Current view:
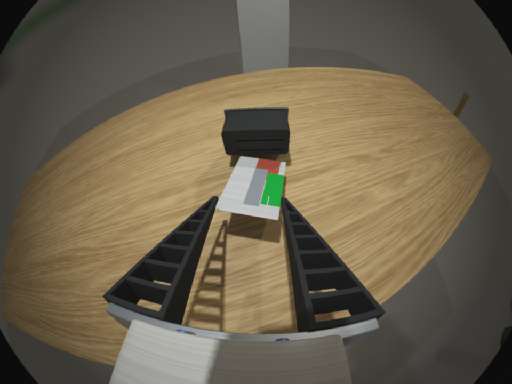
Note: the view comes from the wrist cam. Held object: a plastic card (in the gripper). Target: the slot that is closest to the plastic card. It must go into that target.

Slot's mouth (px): (260, 150)
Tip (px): (262, 159)
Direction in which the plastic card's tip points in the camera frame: [0.20, -0.67, 0.72]
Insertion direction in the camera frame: [0.02, -0.84, 0.55]
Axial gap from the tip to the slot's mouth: 11 mm
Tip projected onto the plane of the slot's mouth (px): (262, 152)
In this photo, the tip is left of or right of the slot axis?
Right
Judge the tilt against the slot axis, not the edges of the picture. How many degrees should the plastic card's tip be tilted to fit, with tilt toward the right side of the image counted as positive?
-10°
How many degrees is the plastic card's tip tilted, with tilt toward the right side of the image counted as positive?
10°
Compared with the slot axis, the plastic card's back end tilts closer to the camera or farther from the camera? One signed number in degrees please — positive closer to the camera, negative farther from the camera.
14
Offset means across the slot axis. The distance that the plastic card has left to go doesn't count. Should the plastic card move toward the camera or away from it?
toward
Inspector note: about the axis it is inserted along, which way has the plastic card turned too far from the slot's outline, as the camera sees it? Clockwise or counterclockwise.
clockwise
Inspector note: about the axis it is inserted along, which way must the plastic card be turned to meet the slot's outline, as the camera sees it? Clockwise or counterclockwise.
counterclockwise
